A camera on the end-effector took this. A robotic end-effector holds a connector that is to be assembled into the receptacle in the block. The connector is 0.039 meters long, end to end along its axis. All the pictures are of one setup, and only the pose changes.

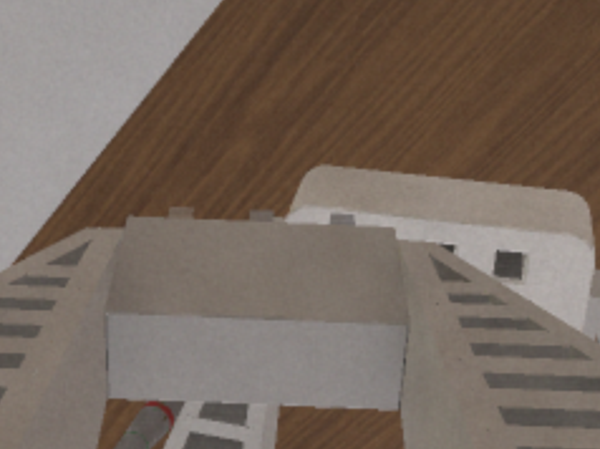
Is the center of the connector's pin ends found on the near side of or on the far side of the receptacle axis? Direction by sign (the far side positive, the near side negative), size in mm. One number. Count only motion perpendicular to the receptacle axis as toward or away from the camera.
-9.8

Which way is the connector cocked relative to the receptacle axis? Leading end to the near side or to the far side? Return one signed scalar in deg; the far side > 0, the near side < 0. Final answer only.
-1

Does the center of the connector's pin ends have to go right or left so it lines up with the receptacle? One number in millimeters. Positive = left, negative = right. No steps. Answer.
-28.9

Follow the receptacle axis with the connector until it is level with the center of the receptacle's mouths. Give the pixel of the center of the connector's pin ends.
[290, 160]

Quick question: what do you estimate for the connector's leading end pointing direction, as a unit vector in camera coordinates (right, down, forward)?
[0.02, -0.53, 0.85]

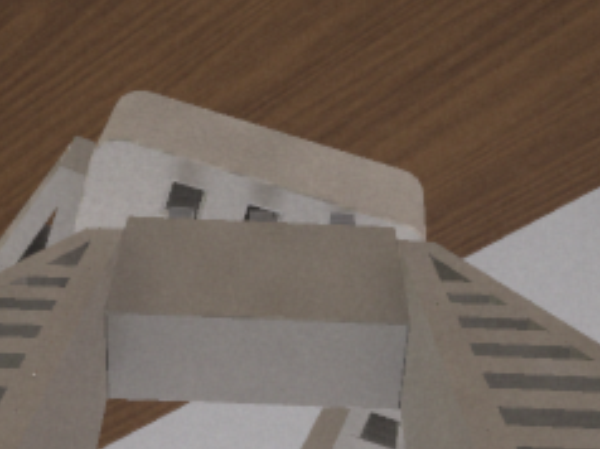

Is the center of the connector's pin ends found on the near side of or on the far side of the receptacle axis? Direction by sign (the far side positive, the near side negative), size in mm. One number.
-2.0

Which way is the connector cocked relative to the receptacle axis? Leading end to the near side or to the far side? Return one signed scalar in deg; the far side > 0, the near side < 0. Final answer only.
1

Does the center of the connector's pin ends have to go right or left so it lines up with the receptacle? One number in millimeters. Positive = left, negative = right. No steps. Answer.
0.3

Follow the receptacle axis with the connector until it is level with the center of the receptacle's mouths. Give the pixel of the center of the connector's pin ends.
[263, 213]

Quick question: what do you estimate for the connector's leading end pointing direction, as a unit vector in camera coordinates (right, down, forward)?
[0.02, -0.53, 0.85]

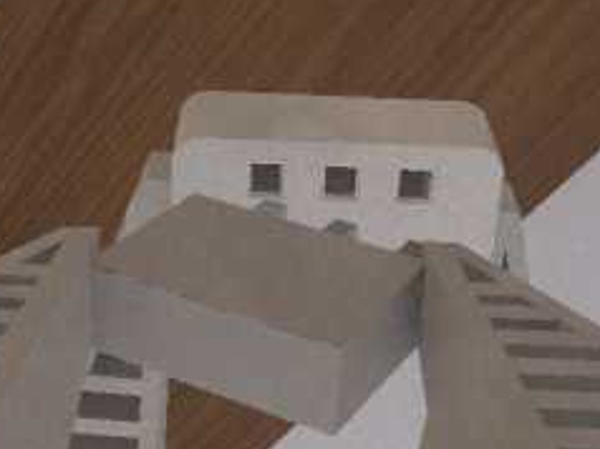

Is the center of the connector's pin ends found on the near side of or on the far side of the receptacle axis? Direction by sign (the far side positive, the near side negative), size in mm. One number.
0.3

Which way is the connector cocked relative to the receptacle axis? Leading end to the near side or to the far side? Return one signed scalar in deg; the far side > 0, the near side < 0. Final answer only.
5

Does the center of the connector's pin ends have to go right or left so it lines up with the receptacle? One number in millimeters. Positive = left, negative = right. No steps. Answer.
0.2

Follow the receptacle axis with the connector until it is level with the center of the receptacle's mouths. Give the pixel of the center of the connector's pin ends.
[341, 184]

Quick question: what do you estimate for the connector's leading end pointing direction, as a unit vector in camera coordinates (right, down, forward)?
[0.50, -0.44, 0.75]

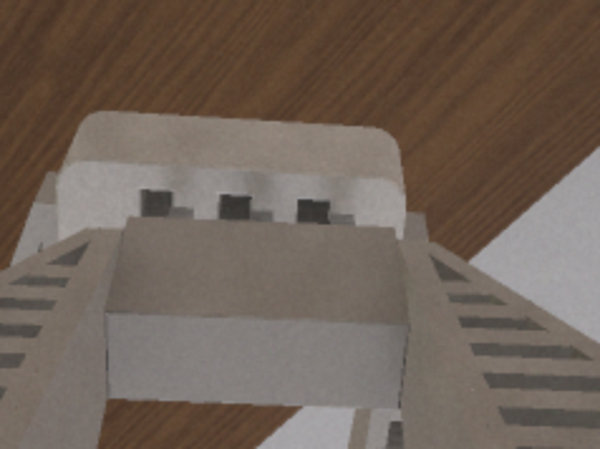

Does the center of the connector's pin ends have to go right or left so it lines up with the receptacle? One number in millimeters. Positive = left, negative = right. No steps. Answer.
4.3

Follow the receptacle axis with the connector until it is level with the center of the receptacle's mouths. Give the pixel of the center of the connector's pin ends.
[262, 213]

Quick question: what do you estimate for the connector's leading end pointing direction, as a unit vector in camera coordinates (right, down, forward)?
[0.02, -0.53, 0.85]

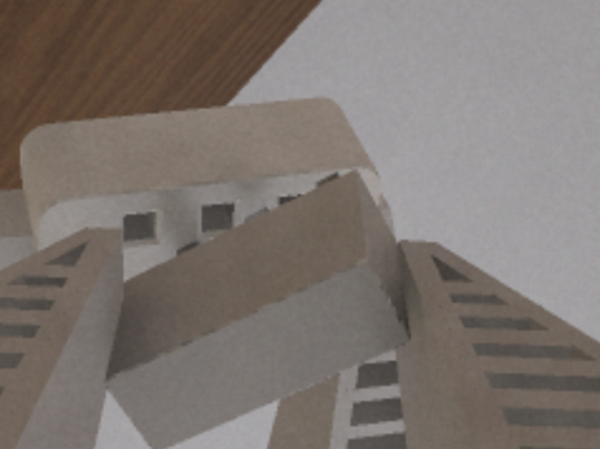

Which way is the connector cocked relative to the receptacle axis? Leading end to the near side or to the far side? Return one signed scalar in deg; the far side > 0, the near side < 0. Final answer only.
17

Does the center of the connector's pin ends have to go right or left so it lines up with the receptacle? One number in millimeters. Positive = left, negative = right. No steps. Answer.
5.9

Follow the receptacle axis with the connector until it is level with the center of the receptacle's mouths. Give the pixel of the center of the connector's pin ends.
[256, 210]

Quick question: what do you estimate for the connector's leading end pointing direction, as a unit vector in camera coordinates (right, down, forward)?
[0.02, -0.53, 0.85]

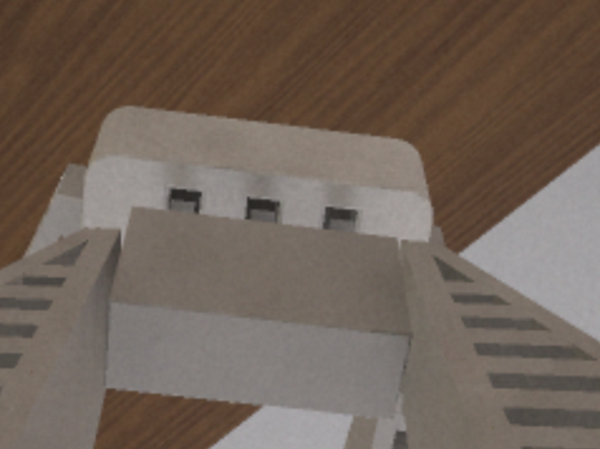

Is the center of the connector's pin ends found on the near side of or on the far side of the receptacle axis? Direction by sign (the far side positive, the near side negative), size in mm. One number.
-0.4

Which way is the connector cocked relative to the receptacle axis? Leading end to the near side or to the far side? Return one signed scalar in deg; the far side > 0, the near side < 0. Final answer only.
0

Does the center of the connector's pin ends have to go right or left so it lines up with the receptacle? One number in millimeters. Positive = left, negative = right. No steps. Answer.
0.0

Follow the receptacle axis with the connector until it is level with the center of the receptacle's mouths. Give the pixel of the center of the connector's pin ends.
[262, 213]

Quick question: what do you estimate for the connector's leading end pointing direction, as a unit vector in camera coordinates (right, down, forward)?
[0.02, -0.53, 0.85]

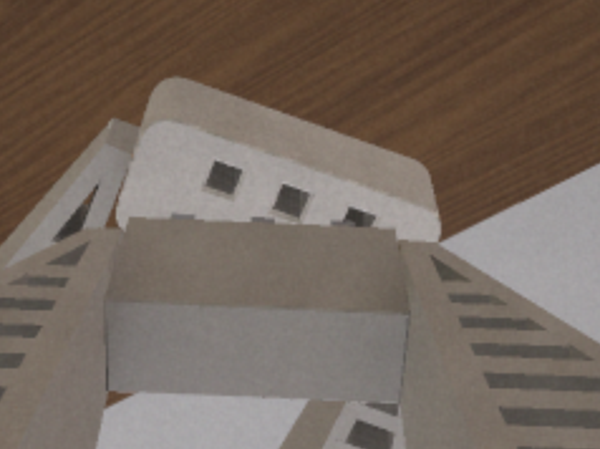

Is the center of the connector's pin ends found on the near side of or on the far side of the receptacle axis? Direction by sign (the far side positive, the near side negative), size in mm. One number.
-5.4

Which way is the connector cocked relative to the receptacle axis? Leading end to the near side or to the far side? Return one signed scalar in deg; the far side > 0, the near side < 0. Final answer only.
4

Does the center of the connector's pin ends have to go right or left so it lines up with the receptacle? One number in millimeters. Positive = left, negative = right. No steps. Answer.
-4.5

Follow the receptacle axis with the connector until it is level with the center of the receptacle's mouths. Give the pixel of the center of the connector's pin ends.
[264, 172]

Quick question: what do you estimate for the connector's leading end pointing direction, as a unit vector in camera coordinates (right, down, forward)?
[0.02, -0.47, 0.88]

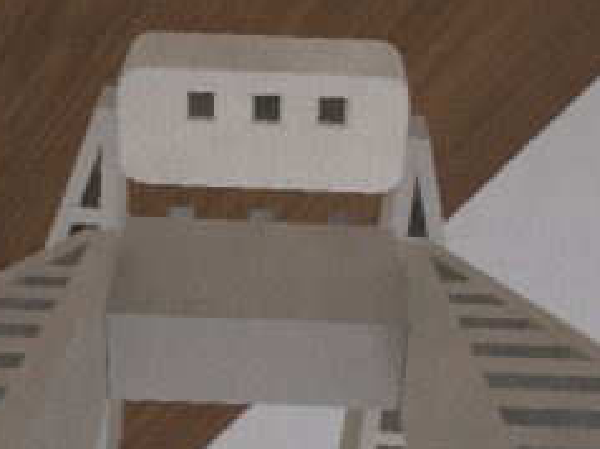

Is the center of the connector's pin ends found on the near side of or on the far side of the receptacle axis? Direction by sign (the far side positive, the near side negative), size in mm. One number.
0.0

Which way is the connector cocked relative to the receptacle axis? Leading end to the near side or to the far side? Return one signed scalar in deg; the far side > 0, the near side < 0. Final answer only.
0

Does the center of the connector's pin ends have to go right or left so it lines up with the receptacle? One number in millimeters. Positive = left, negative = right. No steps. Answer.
0.0

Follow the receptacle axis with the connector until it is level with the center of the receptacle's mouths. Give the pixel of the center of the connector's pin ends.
[266, 108]

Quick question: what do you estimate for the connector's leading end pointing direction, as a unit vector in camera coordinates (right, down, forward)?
[0.02, -0.53, 0.85]
